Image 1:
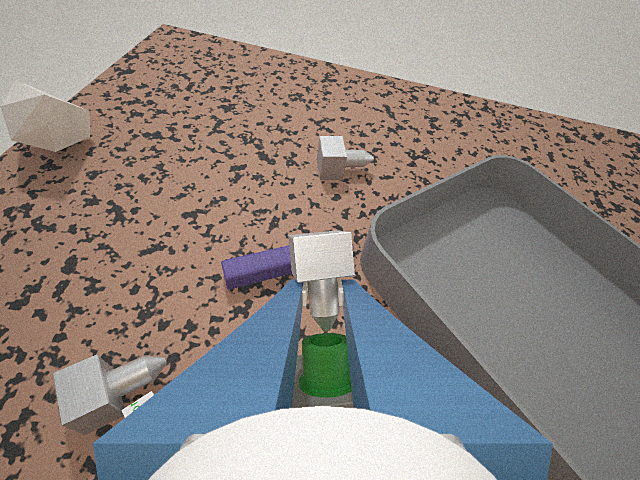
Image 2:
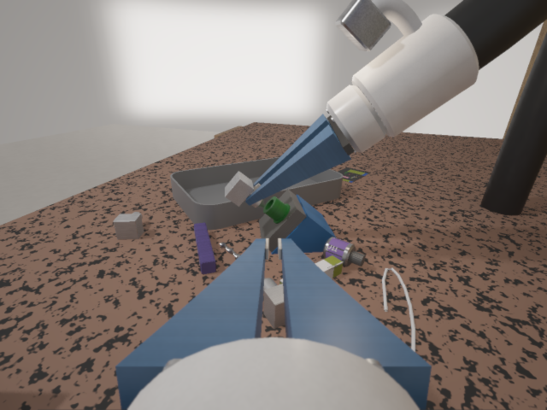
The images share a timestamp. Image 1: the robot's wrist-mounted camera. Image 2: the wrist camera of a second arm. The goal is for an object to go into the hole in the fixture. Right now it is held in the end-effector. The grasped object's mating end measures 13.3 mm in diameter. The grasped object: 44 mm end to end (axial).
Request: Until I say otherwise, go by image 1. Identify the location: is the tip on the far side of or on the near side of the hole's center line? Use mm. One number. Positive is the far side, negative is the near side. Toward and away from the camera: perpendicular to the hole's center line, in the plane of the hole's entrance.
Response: 6
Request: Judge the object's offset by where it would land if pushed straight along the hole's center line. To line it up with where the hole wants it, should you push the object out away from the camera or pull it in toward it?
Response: Pull in
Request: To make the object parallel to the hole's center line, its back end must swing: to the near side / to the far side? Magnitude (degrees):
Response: 0°
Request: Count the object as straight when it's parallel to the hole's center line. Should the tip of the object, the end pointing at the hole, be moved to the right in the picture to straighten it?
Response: No
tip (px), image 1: [326, 330]
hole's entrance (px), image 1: [326, 340]
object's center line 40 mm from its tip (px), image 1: [318, 241]
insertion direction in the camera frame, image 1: [0.04, 1.00, 0.05]
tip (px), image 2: [264, 206]
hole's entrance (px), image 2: [269, 204]
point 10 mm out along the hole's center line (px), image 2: [262, 199]
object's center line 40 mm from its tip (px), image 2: [234, 185]
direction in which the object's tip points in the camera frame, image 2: [0.75, 0.54, 0.39]
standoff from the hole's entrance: 3 mm
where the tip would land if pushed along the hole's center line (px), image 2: [265, 207]
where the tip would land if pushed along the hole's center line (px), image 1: [326, 336]
